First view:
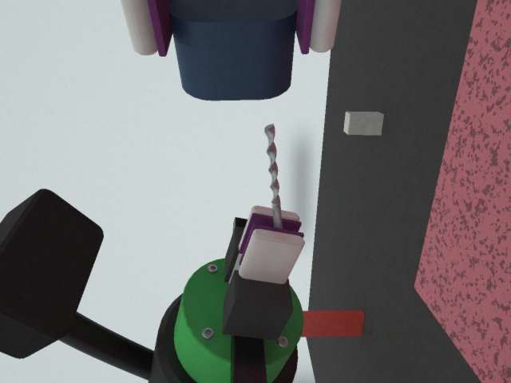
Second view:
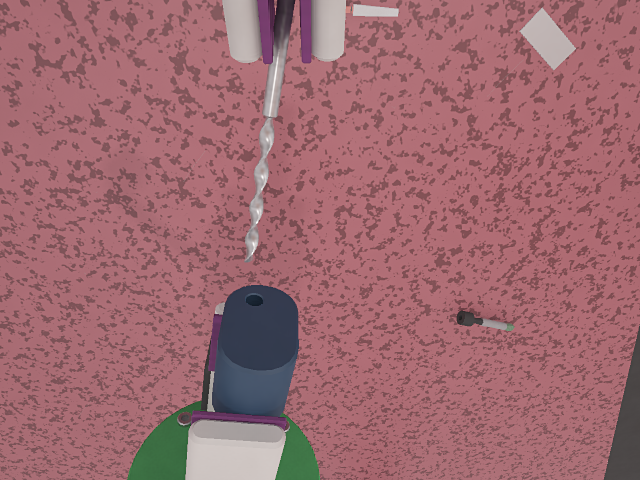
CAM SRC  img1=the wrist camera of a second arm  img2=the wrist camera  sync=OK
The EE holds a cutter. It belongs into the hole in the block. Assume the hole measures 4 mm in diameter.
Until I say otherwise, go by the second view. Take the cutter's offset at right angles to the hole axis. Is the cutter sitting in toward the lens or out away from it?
out
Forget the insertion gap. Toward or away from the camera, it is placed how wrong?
Too far away from the camera
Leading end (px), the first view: (269, 126)
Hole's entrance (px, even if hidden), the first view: (266, 86)
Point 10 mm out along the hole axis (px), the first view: (265, 118)
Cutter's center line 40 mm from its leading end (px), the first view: (277, 215)
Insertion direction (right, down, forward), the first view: [0.00, -0.67, -0.75]
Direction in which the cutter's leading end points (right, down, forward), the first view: [-0.10, -0.66, -0.75]
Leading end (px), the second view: (248, 260)
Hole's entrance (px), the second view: (254, 299)
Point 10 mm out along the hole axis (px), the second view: (259, 266)
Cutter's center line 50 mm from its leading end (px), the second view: (284, 14)
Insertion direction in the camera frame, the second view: [-0.20, 0.83, 0.53]
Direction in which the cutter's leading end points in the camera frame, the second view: [-0.20, 0.88, 0.44]
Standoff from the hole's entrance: 10.7 mm
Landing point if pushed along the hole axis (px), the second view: (243, 296)
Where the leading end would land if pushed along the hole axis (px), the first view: (270, 91)
